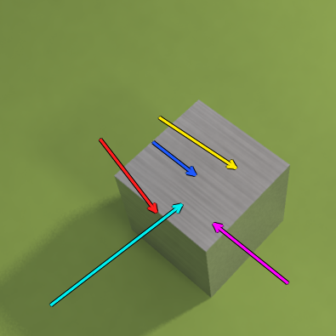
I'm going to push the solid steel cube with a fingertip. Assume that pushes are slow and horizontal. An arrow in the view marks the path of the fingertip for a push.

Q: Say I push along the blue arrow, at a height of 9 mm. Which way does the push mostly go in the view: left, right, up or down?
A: right

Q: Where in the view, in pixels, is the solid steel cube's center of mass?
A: (205, 199)

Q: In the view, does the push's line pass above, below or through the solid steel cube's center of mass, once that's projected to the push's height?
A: Above it

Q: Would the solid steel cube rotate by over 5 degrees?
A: Yes.
